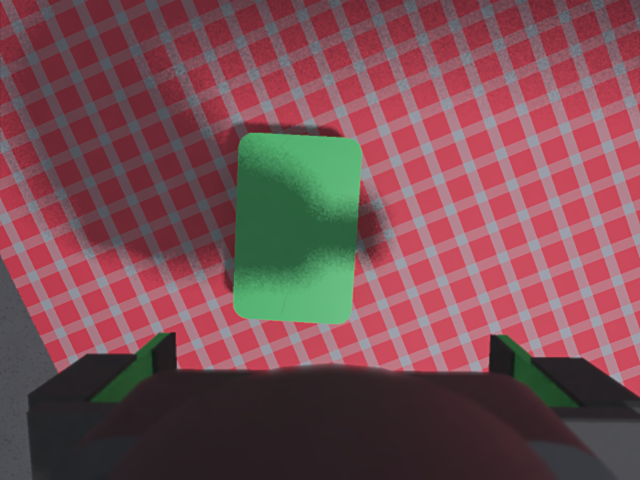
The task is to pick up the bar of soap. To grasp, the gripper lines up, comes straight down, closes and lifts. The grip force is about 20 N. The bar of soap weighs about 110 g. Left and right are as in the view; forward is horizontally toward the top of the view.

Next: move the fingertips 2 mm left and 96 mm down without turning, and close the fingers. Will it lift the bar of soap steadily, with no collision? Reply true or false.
true
